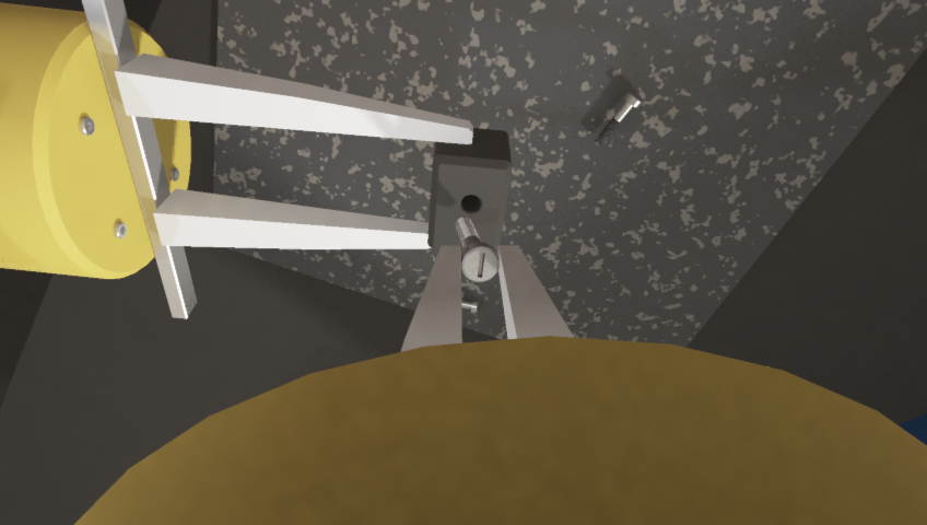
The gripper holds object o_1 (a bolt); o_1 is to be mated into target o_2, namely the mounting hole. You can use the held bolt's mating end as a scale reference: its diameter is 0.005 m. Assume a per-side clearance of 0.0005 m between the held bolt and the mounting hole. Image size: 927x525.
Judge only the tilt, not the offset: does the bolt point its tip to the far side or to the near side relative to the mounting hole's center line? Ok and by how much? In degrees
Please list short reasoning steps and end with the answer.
Tip at (463, 224)
30 mm back along its center line: (480, 263)
If it were straight, that would be at (461, 289)
The difference has a component of 22.6 px to the near side
At about 3.14 px/mm, that's 22.6 / 3.14 = 7.2 mm
Its tail end leans asin(7.2 / 30) = 14° that way, so its tip points to the far side
Final answer: 14 degrees to the far side
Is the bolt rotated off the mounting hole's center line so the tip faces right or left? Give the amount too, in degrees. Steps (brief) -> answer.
Tip at (463, 224)
30 mm back along its center line: (480, 263)
If it were straight, that would be at (461, 289)
The difference has a component of 18.1 px right
At about 3.99 px/mm, that's 18.1 / 3.99 = 4.5 mm
Its tail end leans asin(4.5 / 30) = 9° that way, so its tip points left
Final answer: 9 degrees left
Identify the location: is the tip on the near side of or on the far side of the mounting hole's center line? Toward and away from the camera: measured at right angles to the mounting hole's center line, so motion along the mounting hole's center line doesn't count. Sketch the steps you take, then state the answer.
Tip at (463, 224), mounting hole at (470, 204)
Gap along the axis ≈ 4.2 mm
Pushed straight in, it lands at (463, 216)
Its miss has a component of 12.6 px to the far side
Scale that way ≈ 2.86 px/mm
Offset = 12.6 / 2.86 = 4.4 mm
Final answer: far side
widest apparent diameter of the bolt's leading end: 16 px
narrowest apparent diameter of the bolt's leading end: 15 px
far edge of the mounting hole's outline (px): (470, 213)
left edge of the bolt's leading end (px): (455, 224)
